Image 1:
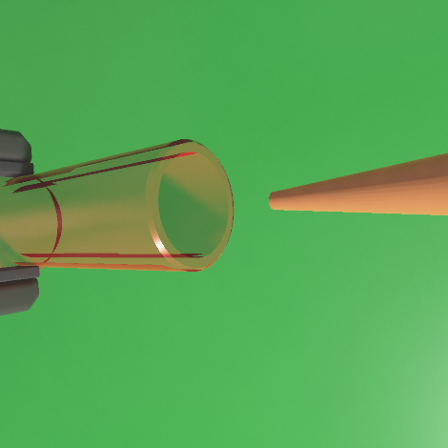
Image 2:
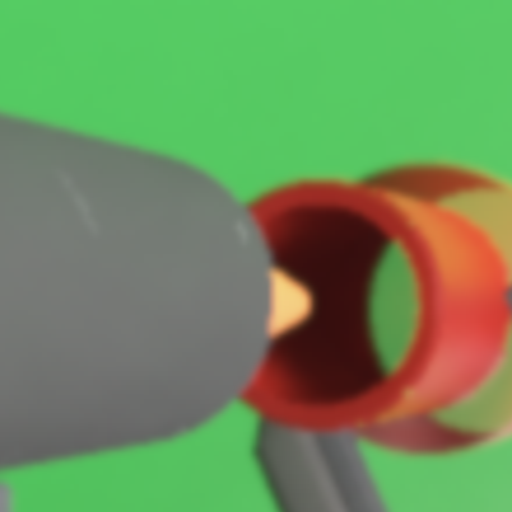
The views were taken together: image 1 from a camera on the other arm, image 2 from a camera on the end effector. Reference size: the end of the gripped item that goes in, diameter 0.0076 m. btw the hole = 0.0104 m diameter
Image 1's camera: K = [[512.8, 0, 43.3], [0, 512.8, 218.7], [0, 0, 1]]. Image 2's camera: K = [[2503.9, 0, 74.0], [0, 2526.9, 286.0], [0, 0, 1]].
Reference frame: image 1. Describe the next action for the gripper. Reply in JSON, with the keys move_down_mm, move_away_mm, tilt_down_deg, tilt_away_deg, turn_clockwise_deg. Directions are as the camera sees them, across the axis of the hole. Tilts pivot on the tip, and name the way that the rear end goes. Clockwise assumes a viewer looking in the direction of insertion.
{"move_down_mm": -0.3, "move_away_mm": 0.2, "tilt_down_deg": 0, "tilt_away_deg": 0, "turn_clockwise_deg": 0}
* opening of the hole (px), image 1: (195, 204)
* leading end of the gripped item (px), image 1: (273, 200)
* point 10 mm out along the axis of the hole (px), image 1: (294, 194)
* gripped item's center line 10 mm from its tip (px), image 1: (410, 187)
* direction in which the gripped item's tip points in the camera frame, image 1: [-0.57, 0.06, 0.82]
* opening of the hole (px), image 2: (317, 304)
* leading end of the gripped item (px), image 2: (292, 303)
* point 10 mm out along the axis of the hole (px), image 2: (277, 303)
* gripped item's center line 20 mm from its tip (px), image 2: (194, 300)
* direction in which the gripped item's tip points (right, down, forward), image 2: [0.28, 0.01, 0.96]
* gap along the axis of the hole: 8.3 mm
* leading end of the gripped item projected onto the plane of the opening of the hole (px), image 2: (324, 304)
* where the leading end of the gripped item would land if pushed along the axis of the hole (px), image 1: (194, 208)
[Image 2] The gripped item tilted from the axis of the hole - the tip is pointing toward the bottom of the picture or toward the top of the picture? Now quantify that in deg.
0 degrees
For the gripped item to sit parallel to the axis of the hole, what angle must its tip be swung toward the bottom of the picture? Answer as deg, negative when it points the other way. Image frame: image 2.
0
